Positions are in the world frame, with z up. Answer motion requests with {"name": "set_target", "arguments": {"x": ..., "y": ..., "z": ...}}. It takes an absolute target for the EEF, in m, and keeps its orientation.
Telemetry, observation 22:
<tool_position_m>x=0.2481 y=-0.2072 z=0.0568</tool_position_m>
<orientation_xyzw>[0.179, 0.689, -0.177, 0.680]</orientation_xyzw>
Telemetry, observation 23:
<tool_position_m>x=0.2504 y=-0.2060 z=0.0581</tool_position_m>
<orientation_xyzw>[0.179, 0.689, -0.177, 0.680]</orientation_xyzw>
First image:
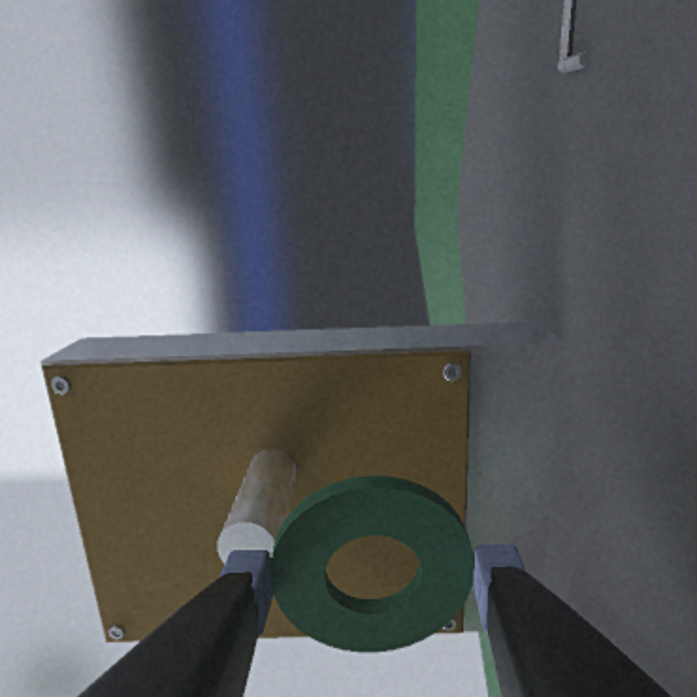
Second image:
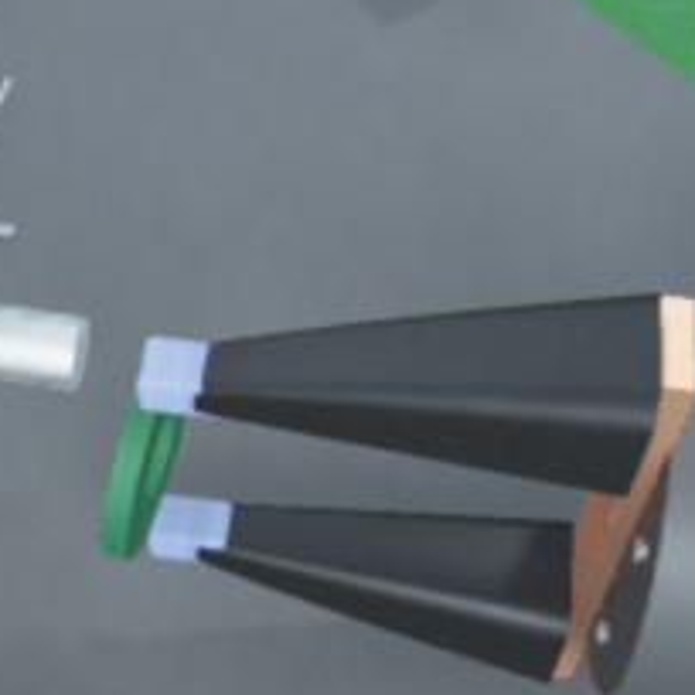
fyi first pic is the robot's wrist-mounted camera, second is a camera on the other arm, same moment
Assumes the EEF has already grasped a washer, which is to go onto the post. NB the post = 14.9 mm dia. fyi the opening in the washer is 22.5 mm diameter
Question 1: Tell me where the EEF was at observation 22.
x=0.2481 y=-0.2072 z=0.0568
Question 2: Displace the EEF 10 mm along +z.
{"name": "set_target", "arguments": {"x": 0.2504, "y": -0.2060, "z": 0.0681}}
